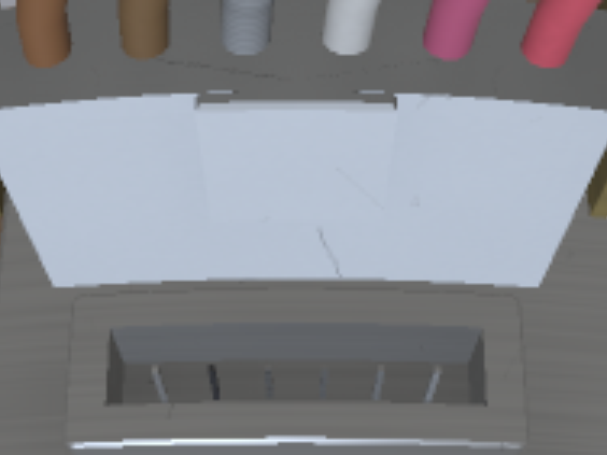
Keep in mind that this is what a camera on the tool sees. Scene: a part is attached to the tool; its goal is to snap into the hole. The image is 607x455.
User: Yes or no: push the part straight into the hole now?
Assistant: Yes. It's lined up and straight, so push it straight in.
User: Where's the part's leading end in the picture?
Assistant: (296, 236)
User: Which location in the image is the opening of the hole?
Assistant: (296, 361)
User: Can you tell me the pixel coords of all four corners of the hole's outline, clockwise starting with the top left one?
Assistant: (109, 327), (482, 327), (486, 405), (105, 405)
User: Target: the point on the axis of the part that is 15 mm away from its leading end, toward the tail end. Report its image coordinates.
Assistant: (296, 129)
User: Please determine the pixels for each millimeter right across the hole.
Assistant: 9.6
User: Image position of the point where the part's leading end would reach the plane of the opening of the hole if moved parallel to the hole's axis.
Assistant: (296, 361)
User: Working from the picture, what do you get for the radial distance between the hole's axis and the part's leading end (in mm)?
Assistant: 0.0
